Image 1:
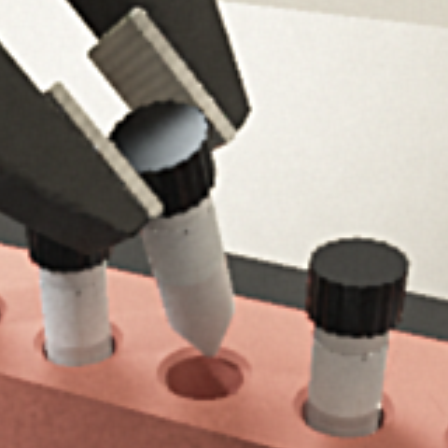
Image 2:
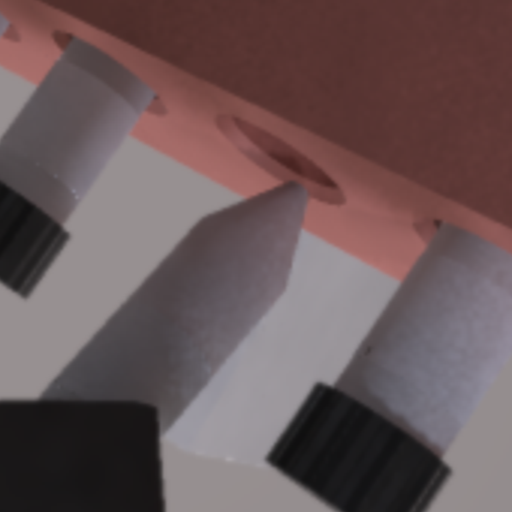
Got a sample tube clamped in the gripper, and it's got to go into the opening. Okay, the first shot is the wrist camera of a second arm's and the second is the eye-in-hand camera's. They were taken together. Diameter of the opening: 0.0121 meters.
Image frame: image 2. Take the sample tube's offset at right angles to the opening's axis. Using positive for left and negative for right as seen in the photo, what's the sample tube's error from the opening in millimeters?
-3.1 mm

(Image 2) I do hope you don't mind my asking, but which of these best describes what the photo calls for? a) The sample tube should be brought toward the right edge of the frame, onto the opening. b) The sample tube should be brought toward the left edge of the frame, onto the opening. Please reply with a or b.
b

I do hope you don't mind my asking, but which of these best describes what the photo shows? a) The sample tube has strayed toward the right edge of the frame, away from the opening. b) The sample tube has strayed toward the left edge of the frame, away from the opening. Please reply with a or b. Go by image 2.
a

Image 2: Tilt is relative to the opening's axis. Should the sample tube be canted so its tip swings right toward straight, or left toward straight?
Left

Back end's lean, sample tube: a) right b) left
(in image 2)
b

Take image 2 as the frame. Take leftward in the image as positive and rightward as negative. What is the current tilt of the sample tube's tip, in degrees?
-6°

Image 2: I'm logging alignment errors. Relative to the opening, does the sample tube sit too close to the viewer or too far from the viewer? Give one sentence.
It sits too far from the viewer.

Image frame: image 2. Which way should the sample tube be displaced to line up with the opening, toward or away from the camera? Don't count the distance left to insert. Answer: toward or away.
toward

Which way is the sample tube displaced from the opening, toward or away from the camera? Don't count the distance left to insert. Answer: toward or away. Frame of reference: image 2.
away

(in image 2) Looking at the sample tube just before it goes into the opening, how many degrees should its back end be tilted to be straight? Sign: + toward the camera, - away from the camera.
-18°

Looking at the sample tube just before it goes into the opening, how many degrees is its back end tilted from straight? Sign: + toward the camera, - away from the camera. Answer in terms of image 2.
+18°

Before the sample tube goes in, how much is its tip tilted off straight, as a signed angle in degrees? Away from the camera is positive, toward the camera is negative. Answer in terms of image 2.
+18°
